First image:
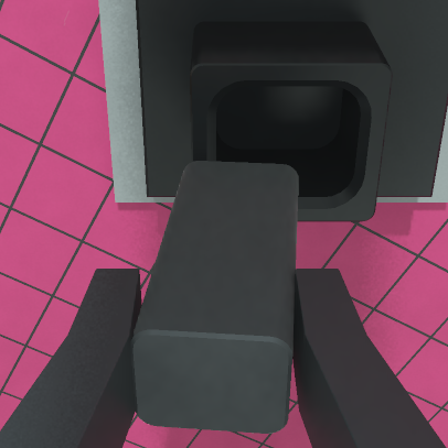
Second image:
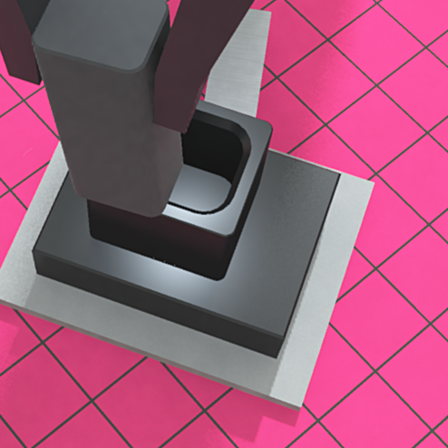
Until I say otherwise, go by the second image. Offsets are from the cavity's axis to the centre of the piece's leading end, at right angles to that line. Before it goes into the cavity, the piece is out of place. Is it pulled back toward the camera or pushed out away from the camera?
Pulled back

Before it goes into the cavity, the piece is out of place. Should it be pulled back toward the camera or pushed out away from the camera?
Pushed out

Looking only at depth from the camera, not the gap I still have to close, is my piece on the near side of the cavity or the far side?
It's on the near side.

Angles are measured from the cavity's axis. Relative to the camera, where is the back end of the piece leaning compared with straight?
Away from the camera

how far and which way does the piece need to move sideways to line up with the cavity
13.4 mm right

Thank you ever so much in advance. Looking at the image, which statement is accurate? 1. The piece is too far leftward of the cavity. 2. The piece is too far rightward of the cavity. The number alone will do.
1

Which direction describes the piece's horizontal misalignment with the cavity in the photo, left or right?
Left

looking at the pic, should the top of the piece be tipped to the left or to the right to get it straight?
right
